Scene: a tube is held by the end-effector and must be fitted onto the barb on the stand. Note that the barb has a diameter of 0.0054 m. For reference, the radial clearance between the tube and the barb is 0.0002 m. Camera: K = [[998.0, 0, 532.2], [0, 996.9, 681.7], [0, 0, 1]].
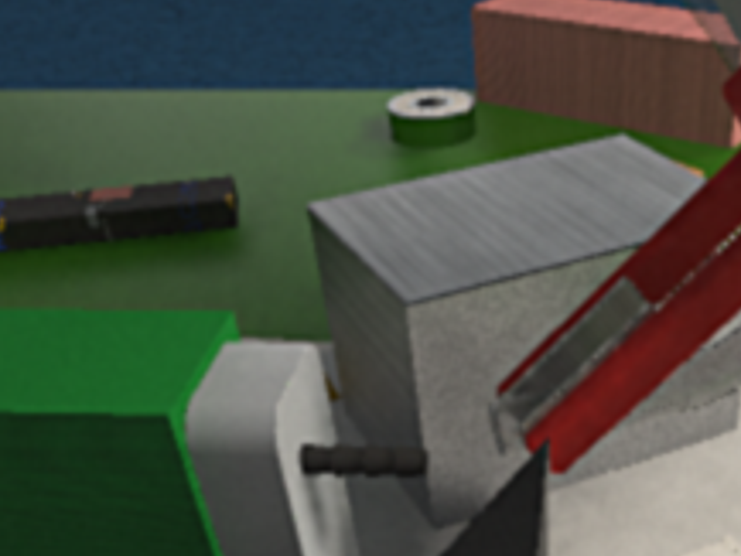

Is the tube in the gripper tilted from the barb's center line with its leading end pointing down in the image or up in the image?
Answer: Down
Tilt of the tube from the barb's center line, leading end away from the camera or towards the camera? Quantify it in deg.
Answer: 16 degrees towards
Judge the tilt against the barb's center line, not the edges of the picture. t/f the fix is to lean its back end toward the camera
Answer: true
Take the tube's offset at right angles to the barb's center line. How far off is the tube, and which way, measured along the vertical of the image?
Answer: 5.4 mm toward the top
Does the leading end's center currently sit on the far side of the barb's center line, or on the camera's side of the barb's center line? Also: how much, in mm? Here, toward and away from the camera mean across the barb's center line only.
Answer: Unclear from this view: somewhere between 1.0 mm to the camera's side and 12.0 mm to the far side. A closer look or another angle would help.
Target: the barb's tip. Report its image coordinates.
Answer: (426, 462)
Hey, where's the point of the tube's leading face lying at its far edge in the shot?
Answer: (492, 432)
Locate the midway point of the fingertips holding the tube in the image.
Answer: (523, 434)
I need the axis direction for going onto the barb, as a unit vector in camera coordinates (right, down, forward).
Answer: [-1.00, -0.04, 0.08]
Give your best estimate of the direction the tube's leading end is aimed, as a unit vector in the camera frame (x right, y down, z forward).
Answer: [-0.95, 0.27, -0.14]
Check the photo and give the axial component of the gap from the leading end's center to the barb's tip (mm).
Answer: 10.5
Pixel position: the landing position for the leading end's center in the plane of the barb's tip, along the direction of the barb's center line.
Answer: (433, 429)
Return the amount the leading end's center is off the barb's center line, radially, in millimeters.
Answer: 8.2
